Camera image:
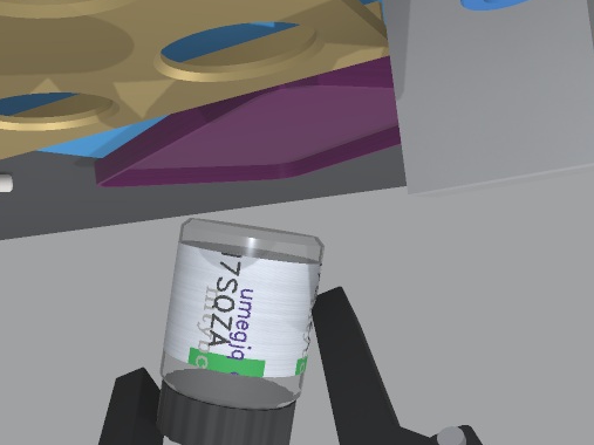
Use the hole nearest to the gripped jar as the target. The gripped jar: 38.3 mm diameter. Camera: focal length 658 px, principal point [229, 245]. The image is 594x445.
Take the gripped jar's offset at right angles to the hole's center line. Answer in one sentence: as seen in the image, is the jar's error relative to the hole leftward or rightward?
Its error is leftward.
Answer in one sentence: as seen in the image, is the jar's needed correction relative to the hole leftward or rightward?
Its needed correction is rightward.
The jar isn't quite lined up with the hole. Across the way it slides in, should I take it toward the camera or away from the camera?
away
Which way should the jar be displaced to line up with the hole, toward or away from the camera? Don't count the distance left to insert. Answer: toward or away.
away
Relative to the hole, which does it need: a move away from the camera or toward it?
away
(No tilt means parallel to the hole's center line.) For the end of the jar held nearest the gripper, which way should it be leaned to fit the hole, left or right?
right
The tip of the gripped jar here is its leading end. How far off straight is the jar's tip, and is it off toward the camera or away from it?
5°, toward the camera
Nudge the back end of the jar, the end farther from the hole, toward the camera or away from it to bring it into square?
Toward the camera
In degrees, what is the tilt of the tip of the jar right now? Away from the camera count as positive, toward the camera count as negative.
-5°
